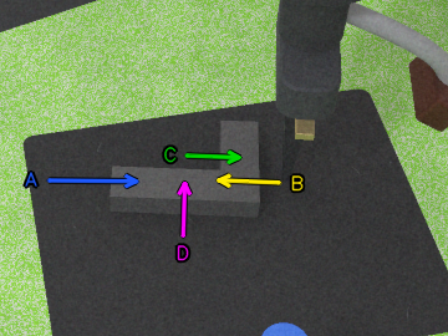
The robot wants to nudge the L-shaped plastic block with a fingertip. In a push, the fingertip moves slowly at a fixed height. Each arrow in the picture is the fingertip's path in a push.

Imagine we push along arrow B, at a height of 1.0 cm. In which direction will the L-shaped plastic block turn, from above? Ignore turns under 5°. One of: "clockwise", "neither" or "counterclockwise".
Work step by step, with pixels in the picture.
The push goes from (279, 182) to (219, 180).
In the picture, it goes mostly left.
The center of mass is at (201, 179).
The push's line passes through the center of mass.
Pushing left, through the center of mass, slides it with almost no turn.
Answer: neither
